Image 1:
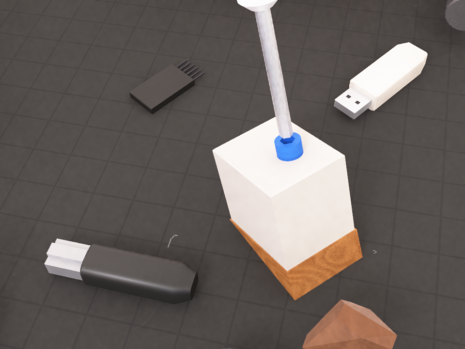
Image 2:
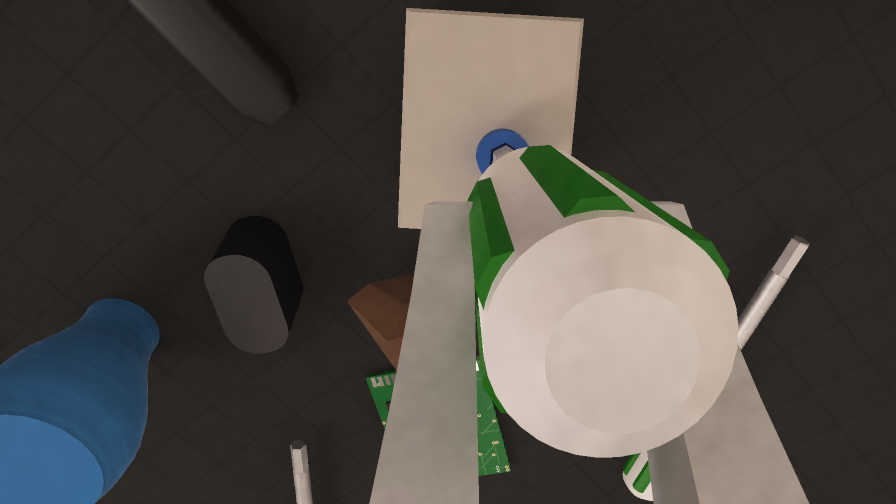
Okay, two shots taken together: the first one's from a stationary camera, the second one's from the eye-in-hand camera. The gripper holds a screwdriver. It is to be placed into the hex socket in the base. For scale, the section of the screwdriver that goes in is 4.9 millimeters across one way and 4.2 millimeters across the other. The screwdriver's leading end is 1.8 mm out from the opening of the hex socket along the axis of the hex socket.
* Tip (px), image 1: [286, 135]
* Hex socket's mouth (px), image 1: [287, 139]
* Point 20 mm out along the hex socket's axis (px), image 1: [278, 90]
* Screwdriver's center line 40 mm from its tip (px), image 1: [266, 29]
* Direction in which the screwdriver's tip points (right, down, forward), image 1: [0.21, 0.78, 0.59]
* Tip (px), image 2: [505, 159]
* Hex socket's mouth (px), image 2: [504, 158]
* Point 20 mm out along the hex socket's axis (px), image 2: [512, 173]
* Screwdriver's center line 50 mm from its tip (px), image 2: [534, 210]
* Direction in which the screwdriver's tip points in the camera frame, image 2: [0.00, -0.24, 0.97]
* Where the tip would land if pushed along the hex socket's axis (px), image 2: [504, 157]
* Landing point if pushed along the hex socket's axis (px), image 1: [287, 139]
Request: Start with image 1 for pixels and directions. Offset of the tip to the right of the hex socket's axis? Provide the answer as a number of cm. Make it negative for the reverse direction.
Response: 0.0
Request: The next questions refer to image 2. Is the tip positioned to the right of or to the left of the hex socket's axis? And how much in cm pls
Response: 0.0 cm
